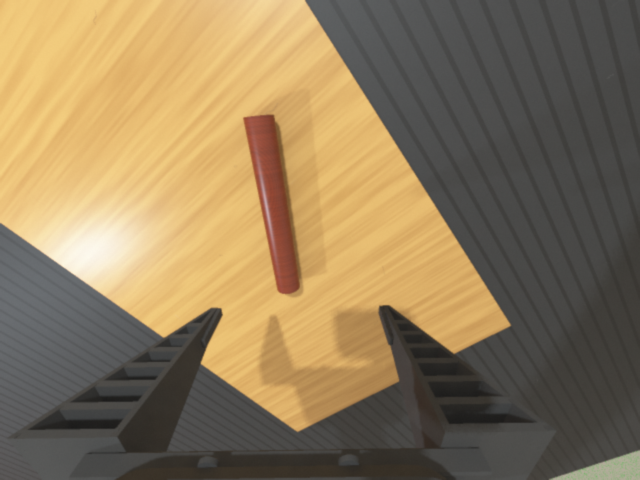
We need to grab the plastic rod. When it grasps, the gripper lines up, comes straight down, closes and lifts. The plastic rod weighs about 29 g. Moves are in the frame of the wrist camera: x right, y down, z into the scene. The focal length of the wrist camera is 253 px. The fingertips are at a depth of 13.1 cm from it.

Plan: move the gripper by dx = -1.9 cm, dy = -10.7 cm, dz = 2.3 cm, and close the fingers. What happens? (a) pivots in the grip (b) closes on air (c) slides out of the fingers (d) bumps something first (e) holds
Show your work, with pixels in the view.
Open fingertips: (205, 125) and (338, 123)
Their height above the table: 0.6 cm
Way in: clear.
The fingers overlap it by 1.2 cm from their tips.
Width at the pads: 1.7 cm
Once gripped, the pads press on it head-on.
Weight: about 29 g
Center of mass: (275, 214), 5.6 cm horizontally from the middle of where it's gripped
The pads can hold that.
Answer: e

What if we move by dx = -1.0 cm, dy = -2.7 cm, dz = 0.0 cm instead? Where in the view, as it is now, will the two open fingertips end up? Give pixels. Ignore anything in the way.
(204, 259) and (359, 257)

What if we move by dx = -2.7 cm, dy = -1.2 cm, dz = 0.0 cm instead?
(170, 287) and (326, 285)

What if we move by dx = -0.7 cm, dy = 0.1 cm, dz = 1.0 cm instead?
(216, 307) and (361, 305)
